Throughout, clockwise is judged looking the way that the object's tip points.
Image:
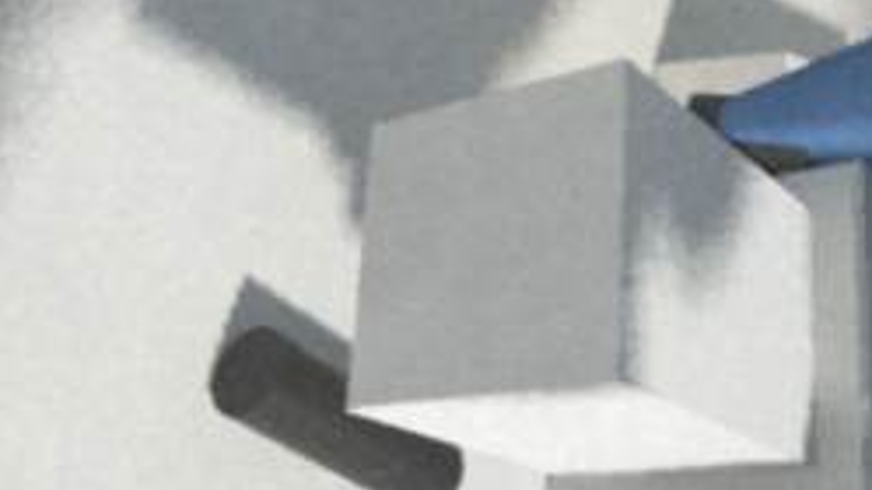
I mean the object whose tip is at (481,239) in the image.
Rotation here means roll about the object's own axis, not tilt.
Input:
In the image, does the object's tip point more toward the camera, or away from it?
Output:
Toward

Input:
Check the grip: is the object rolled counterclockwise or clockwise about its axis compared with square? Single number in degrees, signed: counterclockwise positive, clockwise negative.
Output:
-10
